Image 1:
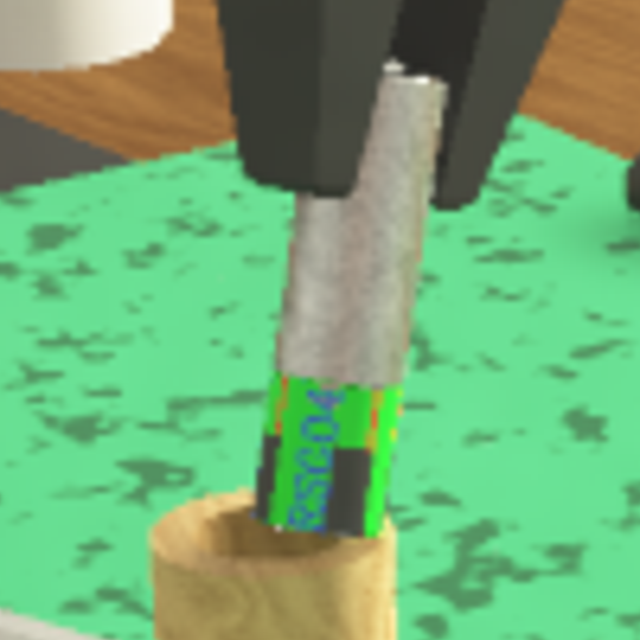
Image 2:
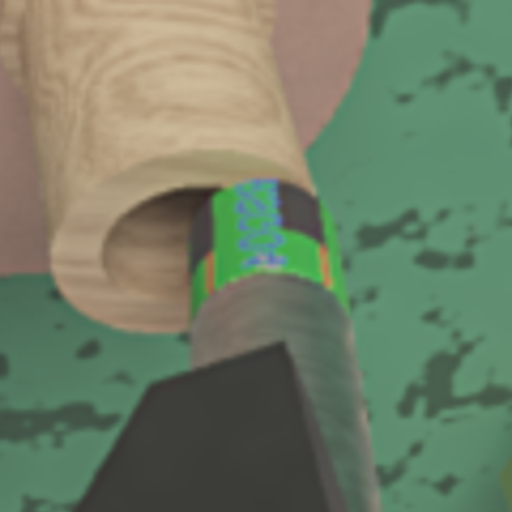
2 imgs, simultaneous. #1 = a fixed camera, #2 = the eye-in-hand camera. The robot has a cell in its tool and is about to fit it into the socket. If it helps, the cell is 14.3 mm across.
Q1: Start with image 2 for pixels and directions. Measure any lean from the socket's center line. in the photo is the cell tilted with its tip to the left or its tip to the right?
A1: right
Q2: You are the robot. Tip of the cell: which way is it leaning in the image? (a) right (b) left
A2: a
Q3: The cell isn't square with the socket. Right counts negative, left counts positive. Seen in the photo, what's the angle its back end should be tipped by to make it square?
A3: -6°
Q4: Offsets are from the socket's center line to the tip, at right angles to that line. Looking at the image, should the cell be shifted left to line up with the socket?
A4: Yes
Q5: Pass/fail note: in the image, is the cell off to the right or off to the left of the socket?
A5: Off to the right
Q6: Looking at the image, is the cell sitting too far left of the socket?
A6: No
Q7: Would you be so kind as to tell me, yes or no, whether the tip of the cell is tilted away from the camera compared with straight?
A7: Yes
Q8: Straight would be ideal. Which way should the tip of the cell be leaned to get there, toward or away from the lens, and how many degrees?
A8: Toward the lens, 19°
